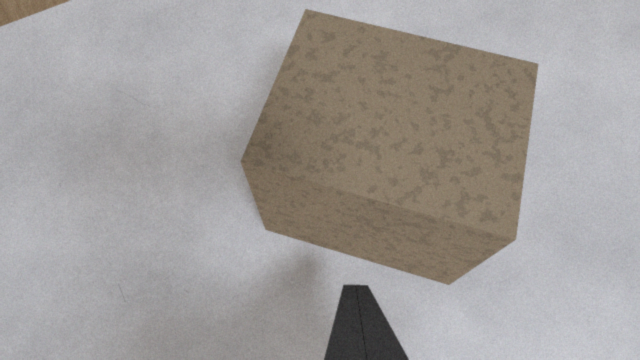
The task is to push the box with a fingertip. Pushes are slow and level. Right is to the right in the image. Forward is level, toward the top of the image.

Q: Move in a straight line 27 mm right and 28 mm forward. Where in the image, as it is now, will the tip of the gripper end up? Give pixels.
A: (436, 207)

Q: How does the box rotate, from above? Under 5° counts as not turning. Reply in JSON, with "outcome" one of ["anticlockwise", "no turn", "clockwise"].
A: {"outcome": "anticlockwise"}
